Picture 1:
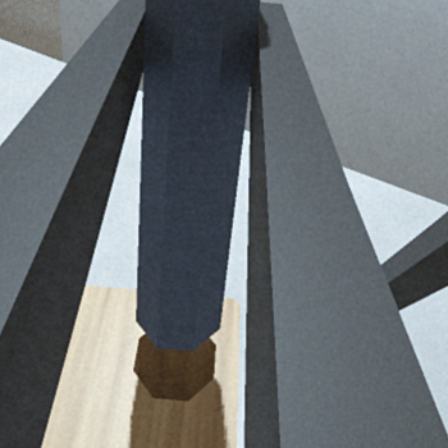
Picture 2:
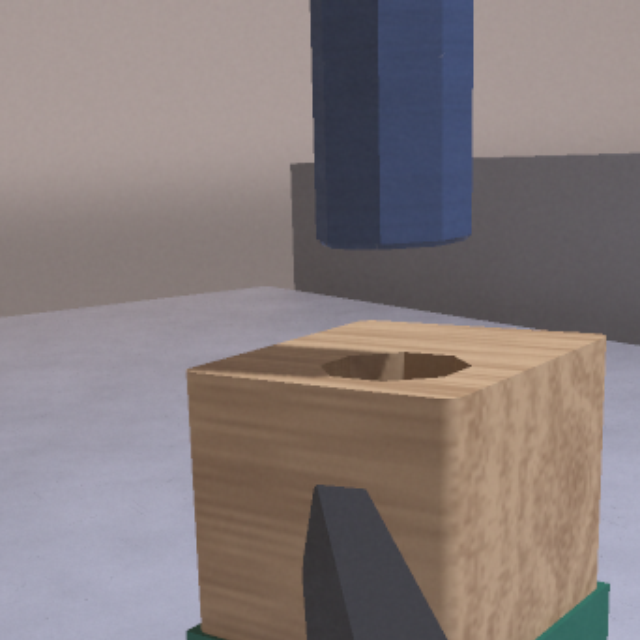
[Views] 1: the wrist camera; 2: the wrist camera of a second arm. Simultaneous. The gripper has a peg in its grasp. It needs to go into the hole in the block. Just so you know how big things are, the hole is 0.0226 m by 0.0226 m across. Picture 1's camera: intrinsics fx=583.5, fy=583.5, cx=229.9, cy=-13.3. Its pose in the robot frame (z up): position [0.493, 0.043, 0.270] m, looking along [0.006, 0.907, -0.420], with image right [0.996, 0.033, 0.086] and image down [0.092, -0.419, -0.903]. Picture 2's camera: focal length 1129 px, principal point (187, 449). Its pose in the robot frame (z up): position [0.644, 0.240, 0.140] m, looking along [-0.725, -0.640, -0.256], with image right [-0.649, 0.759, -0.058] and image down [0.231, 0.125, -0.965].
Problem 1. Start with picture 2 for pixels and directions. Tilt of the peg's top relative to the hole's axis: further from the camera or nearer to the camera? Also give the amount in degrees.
0°
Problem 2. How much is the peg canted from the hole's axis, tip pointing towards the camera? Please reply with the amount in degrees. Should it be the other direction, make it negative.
0
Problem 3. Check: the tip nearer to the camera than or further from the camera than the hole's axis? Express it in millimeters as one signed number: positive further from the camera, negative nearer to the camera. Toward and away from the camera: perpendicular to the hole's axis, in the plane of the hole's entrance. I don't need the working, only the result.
-0.2
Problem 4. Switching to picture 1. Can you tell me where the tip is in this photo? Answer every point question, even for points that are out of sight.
(179, 311)
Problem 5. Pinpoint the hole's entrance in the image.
(175, 357)
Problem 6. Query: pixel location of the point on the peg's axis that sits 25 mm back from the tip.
(184, 244)
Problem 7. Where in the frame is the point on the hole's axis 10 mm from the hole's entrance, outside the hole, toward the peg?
(177, 334)
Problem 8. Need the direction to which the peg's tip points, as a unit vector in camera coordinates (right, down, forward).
[-0.09, 0.90, 0.42]
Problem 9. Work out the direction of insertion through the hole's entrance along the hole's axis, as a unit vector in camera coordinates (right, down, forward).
[-0.09, 0.90, 0.42]
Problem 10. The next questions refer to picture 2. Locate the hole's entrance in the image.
(394, 365)
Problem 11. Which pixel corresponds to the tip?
(392, 242)
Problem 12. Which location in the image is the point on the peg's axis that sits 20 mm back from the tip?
(391, 108)
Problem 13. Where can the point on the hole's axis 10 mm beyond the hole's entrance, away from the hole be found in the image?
(393, 303)
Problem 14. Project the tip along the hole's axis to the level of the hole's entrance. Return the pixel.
(393, 366)
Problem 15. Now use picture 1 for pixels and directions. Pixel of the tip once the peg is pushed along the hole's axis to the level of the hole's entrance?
(176, 357)
